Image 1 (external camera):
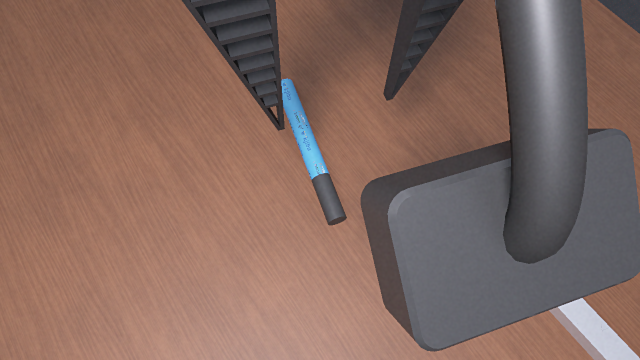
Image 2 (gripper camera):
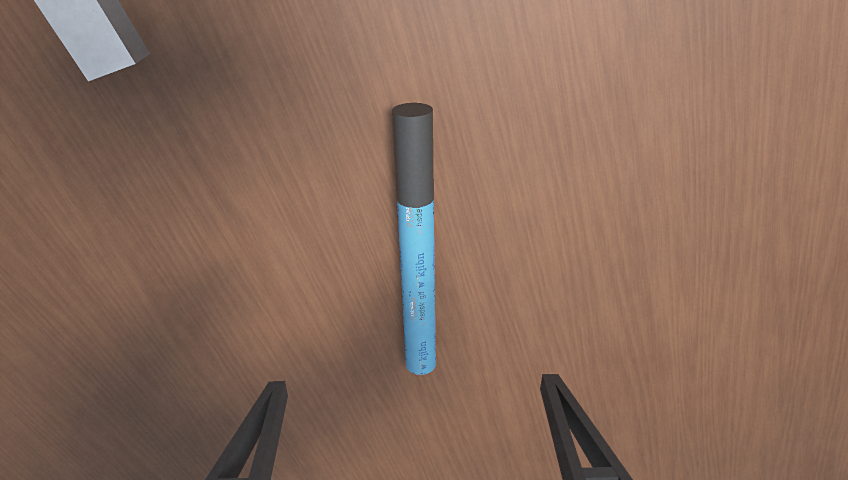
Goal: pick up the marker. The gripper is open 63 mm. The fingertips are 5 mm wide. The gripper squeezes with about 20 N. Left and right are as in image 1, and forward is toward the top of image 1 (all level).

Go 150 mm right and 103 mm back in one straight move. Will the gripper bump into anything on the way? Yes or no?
No
